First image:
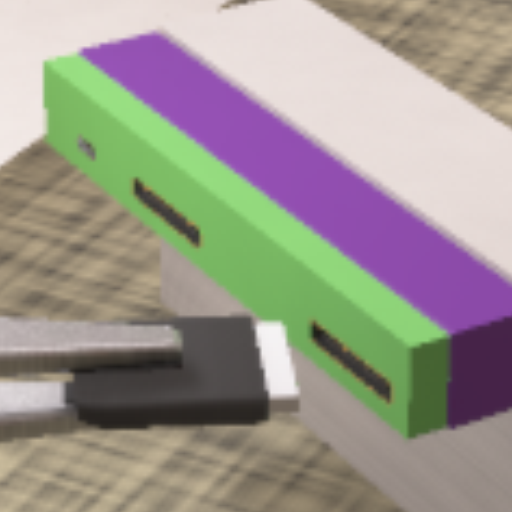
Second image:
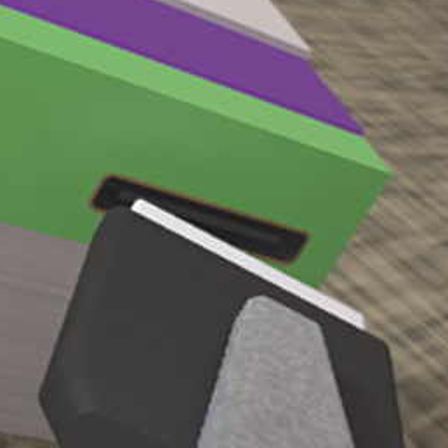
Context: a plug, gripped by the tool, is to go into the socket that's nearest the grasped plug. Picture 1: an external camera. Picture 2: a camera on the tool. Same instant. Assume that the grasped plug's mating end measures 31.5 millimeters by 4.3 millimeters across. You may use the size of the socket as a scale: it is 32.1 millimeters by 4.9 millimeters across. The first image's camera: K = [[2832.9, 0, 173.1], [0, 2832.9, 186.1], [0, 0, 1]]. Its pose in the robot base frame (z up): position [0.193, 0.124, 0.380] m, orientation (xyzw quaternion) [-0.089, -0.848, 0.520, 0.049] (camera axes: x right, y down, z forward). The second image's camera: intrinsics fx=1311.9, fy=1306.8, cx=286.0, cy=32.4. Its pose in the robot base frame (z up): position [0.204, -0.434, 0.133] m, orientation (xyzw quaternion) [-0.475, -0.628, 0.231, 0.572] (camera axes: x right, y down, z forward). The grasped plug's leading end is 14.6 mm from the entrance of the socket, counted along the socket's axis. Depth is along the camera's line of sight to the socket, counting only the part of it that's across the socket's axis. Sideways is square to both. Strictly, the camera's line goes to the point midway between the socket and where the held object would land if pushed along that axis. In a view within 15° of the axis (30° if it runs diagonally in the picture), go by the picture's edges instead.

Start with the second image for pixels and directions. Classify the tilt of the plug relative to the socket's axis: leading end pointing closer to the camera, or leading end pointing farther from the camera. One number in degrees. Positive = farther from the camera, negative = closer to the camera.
21
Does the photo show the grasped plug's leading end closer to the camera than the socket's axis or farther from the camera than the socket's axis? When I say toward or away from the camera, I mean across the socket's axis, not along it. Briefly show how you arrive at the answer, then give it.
The second image: leading end at [244, 271], socket at [204, 221]
The first image: leading end at [290, 366], socket at [350, 361]
Let g be the gap along the axis, d the offset away from the second image's camera, and s the offset to the right in the second image
s ≈ 1.4 mm
In the second image it looks 7.6 mm out along the axis: 0.65 g + 0.76 d = 7.6
In the first image it looks 12.5 mm out along the axis: 0.88 g - 0.15 d - 0.45 s = 12.5
Solving: g = 14.5 mm, d = -2.4 mm
Answer: closer
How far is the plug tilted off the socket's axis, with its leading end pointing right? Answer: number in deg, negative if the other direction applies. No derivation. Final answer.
14
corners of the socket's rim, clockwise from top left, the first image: [311, 320], [391, 384], [391, 404], [310, 339]
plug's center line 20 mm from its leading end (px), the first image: [198, 370]
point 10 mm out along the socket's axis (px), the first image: [311, 373]
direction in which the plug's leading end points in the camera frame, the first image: [1.00, -0.03, 0.07]
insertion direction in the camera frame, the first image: [0.87, -0.23, 0.44]
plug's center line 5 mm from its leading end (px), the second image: [243, 290]
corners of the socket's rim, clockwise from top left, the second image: [107, 174], [309, 235], [291, 263], [89, 205]
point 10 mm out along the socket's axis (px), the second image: [229, 267]
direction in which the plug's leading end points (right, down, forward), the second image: [0.00, -0.26, 0.96]
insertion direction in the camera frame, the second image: [-0.37, -0.45, 0.81]
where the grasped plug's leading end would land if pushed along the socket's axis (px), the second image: [206, 204]
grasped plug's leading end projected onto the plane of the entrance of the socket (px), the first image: [348, 349]
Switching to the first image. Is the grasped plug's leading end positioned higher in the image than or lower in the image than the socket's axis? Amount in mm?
2.7 mm higher
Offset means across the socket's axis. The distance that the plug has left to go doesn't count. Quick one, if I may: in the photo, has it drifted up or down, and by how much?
Up, 2.7 mm
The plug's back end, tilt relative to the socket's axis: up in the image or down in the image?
up
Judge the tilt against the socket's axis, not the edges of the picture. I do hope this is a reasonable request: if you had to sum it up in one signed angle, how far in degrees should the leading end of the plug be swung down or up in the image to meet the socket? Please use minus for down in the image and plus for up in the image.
+15°
